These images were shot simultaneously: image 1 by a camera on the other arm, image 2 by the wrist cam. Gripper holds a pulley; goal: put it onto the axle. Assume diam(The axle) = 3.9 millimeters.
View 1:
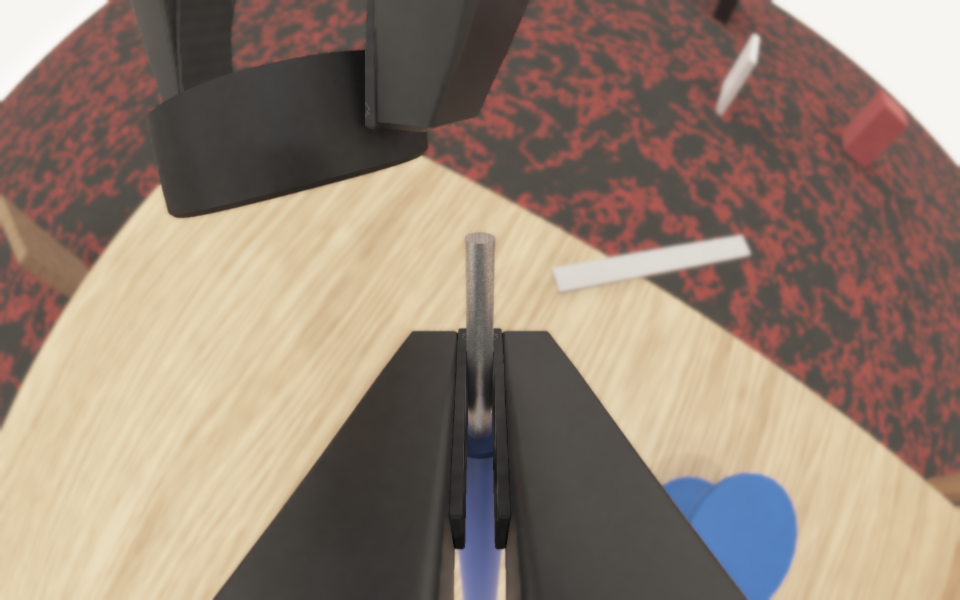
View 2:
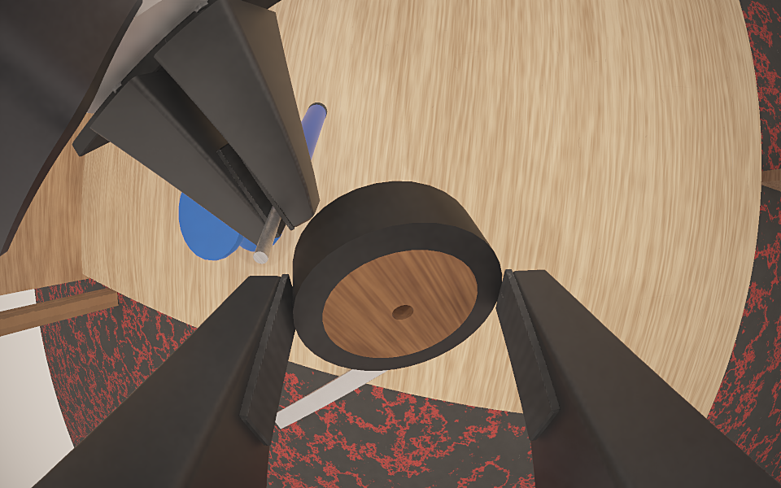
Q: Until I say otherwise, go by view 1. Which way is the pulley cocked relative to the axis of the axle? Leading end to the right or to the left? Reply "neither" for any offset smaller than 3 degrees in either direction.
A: right
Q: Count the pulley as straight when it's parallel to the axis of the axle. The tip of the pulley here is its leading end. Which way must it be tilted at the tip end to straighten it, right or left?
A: left
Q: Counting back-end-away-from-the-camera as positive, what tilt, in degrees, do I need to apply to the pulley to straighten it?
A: -6 degrees
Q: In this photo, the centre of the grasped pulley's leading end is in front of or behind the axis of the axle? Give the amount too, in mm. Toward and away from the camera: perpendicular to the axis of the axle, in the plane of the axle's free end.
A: behind, 19.3 mm
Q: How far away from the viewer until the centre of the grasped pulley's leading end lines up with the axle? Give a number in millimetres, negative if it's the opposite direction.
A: -19.3
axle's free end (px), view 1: (480, 237)
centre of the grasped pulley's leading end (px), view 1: (297, 176)
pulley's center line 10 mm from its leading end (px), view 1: (286, 115)
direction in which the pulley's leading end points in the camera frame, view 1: [0.11, 0.89, 0.44]
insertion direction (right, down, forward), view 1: [0.00, 0.86, 0.51]
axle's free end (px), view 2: (260, 257)
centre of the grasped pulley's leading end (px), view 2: (387, 263)
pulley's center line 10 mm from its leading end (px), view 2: (397, 294)
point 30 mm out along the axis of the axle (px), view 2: (230, 358)
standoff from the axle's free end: 5.8 mm
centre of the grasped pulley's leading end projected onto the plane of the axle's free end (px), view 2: (385, 247)
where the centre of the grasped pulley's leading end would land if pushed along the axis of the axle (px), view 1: (302, 211)
